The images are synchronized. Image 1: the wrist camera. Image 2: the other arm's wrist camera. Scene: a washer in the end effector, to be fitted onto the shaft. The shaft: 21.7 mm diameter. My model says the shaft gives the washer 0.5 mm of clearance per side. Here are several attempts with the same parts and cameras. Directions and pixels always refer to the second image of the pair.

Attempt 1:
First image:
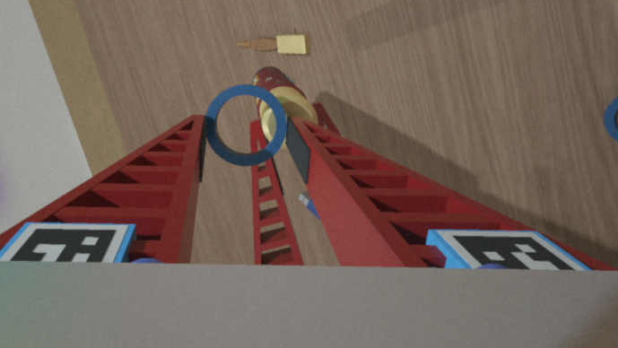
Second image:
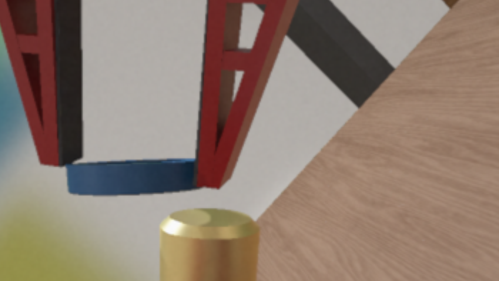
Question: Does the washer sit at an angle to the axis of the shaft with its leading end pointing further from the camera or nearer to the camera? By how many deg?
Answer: 6.2° nearer
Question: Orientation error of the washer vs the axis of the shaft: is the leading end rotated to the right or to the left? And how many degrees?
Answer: 2.9° right
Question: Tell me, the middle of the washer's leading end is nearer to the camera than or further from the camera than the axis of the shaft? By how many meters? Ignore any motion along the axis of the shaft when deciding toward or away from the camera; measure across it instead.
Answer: 0.006 m further
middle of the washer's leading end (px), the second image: (136, 189)
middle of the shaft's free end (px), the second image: (210, 217)

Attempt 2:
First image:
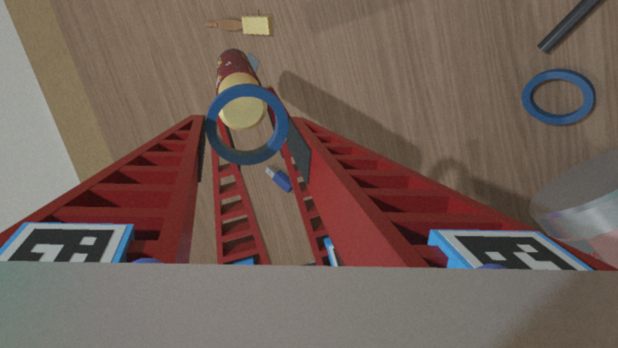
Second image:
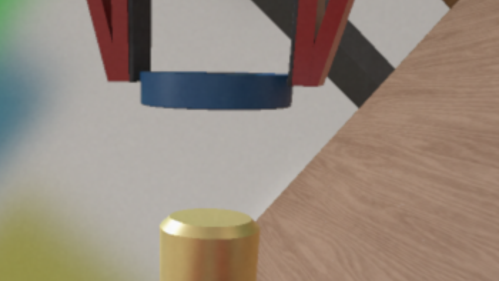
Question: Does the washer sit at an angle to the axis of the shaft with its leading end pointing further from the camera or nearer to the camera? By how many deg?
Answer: 0.0°
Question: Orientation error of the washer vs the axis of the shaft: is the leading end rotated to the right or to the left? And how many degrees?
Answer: 0.0°
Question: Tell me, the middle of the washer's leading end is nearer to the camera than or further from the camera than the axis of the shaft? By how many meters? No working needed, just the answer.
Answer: 0.000 m
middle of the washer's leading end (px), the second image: (215, 105)
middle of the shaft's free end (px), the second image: (210, 217)

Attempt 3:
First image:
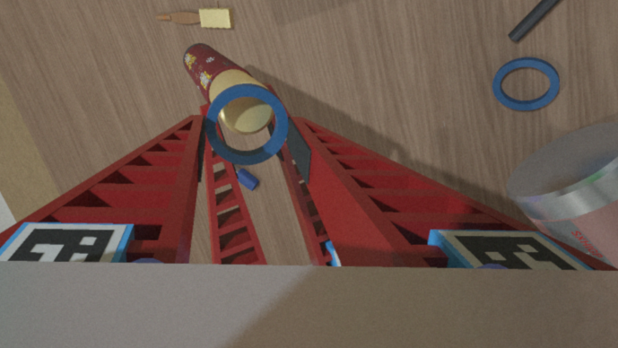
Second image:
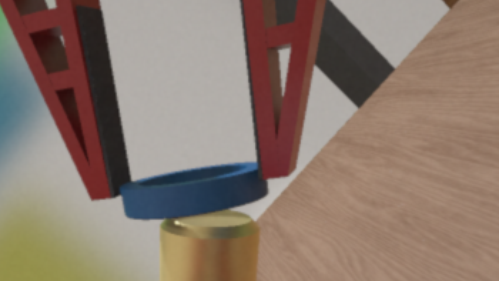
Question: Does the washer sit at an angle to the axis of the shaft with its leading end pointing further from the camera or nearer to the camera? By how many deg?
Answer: 3.4° nearer
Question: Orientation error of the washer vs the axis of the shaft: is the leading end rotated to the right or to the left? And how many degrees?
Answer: 10.1° right
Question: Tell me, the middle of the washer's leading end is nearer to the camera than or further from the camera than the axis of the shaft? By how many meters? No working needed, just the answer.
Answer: 0.003 m nearer
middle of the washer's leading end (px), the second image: (196, 204)
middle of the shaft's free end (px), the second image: (210, 217)

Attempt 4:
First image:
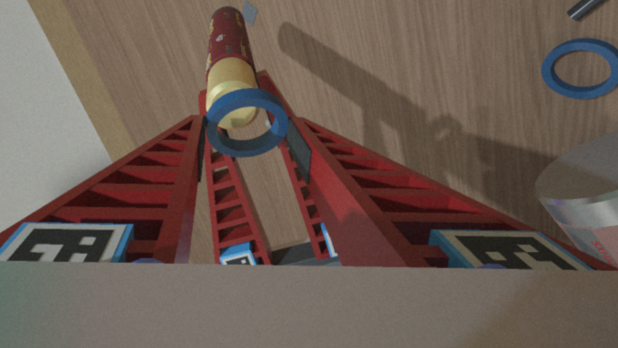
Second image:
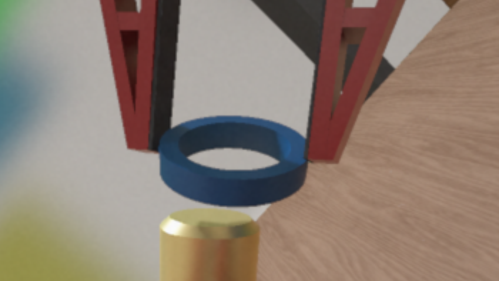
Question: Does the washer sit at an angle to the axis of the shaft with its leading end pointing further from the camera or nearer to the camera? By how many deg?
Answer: 17.2° further
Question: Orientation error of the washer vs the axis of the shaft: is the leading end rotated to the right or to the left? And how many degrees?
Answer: 0.7° left
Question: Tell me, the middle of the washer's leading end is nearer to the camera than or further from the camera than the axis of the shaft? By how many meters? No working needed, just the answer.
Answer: 0.001 m nearer
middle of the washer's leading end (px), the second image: (232, 172)
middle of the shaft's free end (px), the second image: (210, 217)
